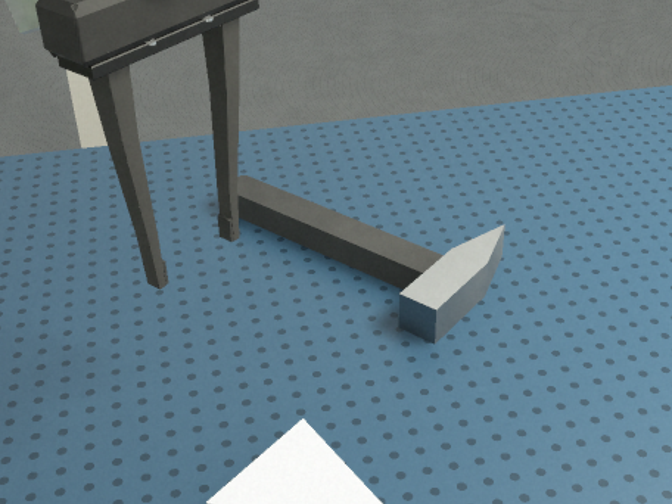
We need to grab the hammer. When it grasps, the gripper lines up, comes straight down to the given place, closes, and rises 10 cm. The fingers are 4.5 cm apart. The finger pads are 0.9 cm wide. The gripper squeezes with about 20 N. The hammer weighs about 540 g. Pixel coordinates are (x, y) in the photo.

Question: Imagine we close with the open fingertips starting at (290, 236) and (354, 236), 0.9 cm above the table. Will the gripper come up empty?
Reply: Yes
